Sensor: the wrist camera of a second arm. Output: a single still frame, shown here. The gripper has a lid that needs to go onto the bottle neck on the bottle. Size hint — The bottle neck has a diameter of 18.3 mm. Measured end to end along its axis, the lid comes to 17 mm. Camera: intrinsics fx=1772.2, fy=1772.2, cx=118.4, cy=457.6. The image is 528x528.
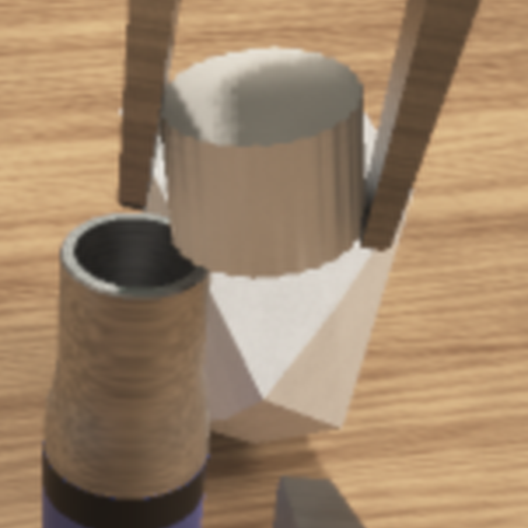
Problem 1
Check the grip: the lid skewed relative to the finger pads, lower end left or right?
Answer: right
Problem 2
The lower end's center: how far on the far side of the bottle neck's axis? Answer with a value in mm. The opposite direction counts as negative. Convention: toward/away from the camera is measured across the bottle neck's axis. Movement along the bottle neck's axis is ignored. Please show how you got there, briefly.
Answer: Lower end at (268, 224), bottle neck at (136, 252)
Gap along the axis ≈ 5.5 mm
Pushed straight on, it lands at (263, 263)
Its miss has a component of 0.9 px to the near side
Scale that way ≈ 4.69 px/mm
Offset = 0.9 / 4.69 = 0.2 mm
=> -0.2
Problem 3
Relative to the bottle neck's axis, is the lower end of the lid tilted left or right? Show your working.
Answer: Lower end at (268, 224)
10 mm back along its center line: (263, 148)
If it were straight, that would be at (276, 149)
The difference has a component of 13.2 px left
At about 8.85 px/mm, that's 13.2 / 8.85 = 1.5 mm
Its back end leans asin(1.5 / 10) = 9° that way, so its lower end points right
=> right
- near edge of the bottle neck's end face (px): (130, 296)
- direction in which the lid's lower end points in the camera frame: [0.11, 0.77, 0.63]
